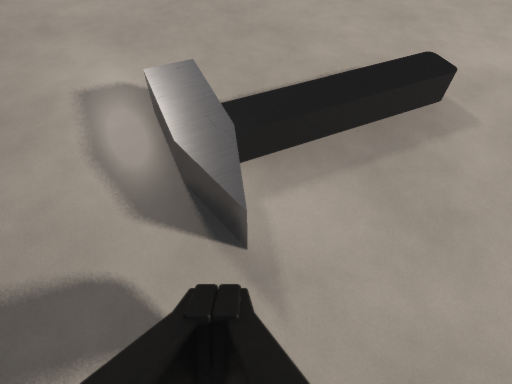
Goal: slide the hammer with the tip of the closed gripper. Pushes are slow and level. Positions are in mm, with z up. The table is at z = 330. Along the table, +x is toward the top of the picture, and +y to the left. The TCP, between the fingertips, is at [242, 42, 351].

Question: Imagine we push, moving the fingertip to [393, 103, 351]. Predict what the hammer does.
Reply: It slides along with almost no turn.
